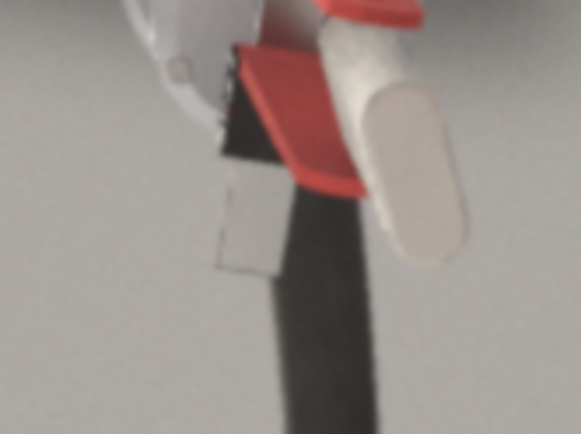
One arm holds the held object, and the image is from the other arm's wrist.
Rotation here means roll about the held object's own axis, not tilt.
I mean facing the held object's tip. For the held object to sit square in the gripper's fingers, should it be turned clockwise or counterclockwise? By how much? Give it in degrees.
26° clockwise

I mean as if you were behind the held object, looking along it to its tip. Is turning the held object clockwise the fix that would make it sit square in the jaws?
No

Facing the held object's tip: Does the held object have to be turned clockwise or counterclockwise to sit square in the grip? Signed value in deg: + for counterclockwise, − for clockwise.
-26

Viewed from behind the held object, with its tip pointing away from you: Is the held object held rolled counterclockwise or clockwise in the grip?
Clockwise
